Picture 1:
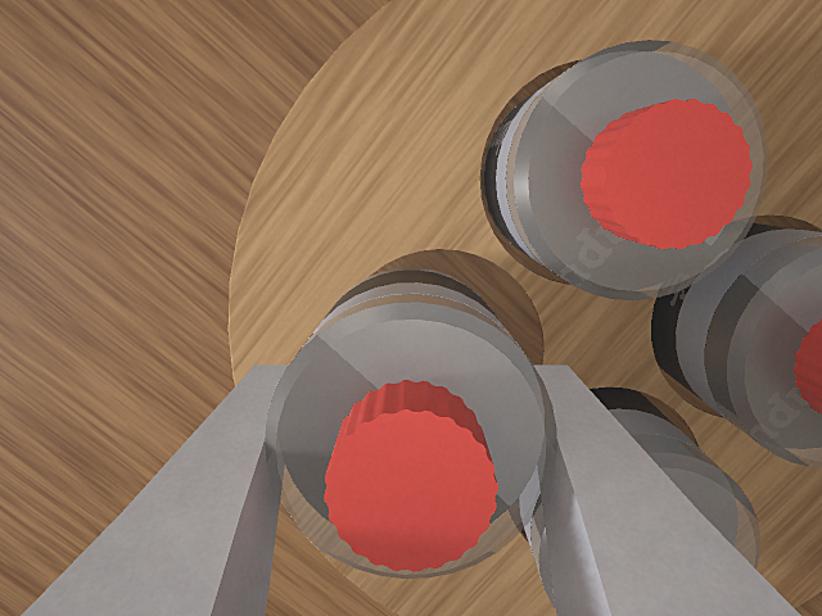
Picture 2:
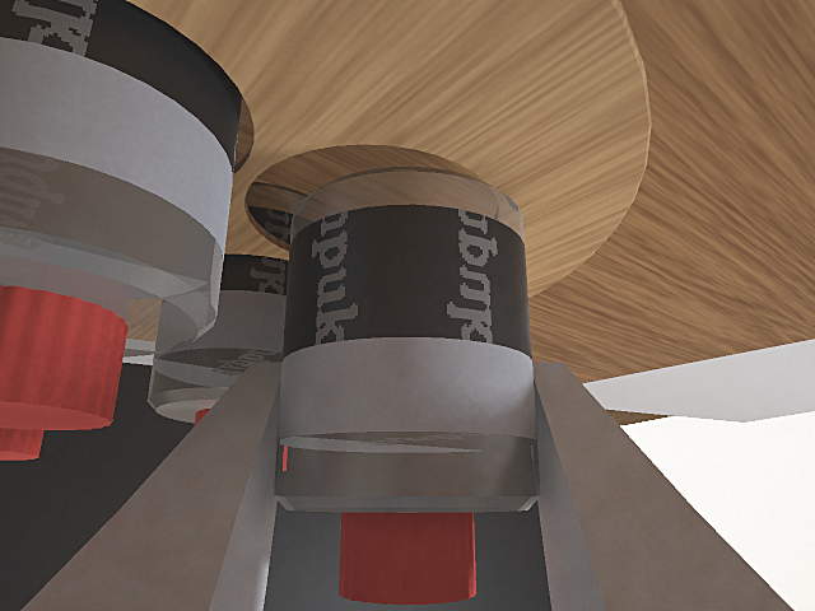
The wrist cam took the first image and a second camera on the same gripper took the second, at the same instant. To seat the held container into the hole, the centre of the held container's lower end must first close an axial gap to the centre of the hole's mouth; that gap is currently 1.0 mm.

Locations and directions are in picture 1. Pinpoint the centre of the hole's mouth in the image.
(439, 352)
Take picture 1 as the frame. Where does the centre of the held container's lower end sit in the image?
(411, 359)
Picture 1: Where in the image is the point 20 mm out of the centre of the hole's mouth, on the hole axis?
(444, 383)
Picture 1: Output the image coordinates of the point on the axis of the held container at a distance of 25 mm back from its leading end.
(411, 395)
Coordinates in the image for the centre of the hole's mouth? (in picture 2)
(372, 218)
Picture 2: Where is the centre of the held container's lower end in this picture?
(407, 220)
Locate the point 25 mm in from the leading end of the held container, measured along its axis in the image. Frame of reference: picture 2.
(407, 353)
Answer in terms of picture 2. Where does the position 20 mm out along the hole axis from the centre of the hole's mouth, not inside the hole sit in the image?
(370, 320)
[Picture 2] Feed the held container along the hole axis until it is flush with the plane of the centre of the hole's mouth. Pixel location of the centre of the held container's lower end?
(407, 215)
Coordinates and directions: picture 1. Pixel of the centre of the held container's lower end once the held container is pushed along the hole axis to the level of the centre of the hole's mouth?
(411, 358)
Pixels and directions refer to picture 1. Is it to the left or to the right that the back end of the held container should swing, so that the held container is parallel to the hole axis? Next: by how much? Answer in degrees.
0 degrees
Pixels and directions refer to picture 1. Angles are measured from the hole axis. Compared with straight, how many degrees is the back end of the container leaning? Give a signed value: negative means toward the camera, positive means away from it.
-3°
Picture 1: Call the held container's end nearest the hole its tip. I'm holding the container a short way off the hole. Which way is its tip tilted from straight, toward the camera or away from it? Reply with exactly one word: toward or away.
away
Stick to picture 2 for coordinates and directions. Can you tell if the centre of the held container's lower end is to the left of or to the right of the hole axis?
Right
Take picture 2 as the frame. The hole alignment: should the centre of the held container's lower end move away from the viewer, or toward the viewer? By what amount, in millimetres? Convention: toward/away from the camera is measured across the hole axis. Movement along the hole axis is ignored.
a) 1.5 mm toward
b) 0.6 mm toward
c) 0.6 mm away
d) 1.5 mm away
d
